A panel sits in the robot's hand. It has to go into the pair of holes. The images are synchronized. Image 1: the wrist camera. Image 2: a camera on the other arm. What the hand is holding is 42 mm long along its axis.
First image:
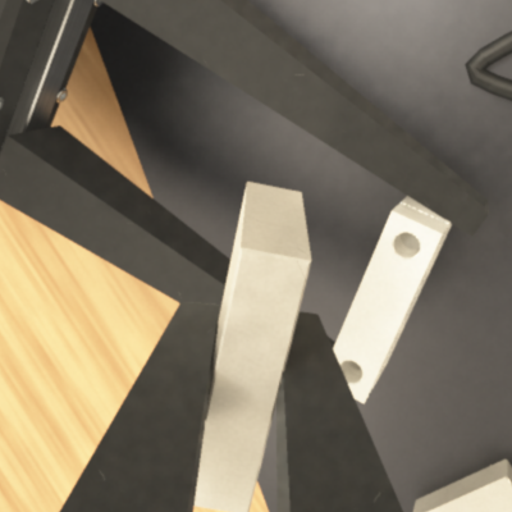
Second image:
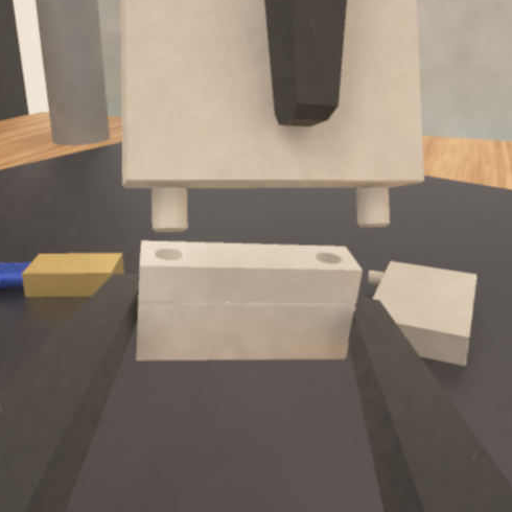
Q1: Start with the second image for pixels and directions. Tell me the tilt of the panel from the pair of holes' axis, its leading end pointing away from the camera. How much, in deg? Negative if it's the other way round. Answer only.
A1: -23

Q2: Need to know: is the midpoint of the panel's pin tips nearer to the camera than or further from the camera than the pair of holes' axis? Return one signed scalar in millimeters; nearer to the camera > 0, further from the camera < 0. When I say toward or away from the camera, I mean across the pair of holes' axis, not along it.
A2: 26.0

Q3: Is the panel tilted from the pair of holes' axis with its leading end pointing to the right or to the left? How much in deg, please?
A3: right, 8°

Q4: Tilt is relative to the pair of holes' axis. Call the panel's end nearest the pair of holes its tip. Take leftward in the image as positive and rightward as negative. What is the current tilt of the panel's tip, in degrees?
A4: -8°

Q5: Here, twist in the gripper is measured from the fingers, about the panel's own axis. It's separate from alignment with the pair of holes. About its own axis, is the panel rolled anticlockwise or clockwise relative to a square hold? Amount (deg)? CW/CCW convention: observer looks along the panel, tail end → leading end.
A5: clockwise, 6°

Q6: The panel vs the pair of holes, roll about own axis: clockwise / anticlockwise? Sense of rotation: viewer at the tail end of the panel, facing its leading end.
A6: anticlockwise

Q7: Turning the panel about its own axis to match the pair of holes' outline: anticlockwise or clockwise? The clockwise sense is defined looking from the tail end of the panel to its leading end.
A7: clockwise
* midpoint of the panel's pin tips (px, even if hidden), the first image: (251, 281)
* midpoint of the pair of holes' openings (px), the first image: (377, 311)
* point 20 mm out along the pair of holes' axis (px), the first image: (352, 346)
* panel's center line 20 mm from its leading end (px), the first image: (248, 325)
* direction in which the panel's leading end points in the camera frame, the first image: [0.00, -0.33, 0.95]
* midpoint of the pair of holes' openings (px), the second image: (250, 255)
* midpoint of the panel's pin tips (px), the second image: (277, 229)
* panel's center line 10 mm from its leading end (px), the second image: (275, 170)
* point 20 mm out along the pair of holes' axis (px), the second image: (260, 170)
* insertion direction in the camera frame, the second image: [-0.10, 0.94, 0.34]
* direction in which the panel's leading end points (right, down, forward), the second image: [0.02, 1.00, -0.06]
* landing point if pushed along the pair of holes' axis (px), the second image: (265, 320)
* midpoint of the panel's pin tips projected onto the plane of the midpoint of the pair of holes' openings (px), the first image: (281, 257)

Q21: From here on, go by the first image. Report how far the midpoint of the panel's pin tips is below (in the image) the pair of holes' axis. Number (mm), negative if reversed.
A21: -10.0
